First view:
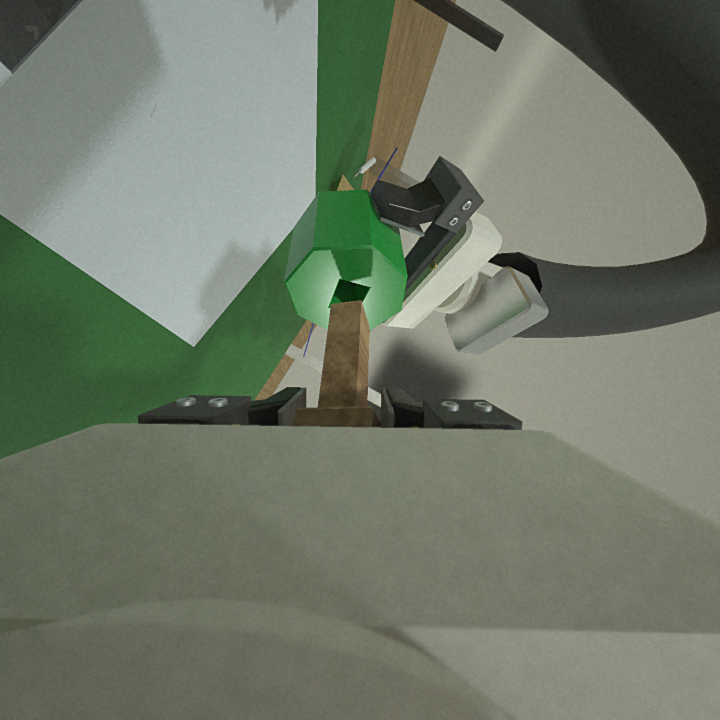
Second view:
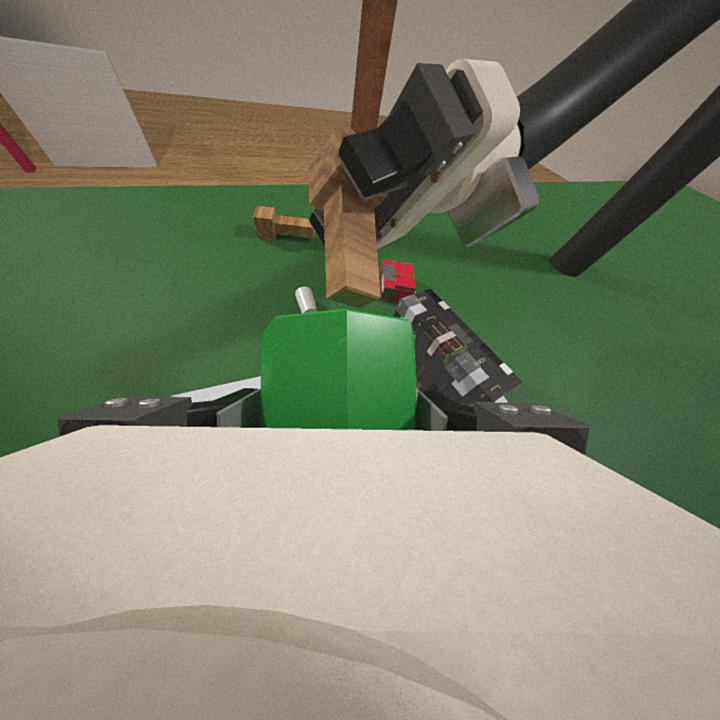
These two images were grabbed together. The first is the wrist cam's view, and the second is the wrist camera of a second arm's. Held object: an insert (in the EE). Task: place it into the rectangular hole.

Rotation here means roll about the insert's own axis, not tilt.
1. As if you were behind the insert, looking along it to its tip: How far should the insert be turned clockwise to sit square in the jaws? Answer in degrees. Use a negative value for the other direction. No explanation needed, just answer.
13
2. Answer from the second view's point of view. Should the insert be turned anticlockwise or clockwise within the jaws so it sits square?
Anticlockwise
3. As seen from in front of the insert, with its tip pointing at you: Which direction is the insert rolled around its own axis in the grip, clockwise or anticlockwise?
Clockwise
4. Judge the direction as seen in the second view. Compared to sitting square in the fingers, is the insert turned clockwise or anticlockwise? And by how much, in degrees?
Clockwise, 13 degrees
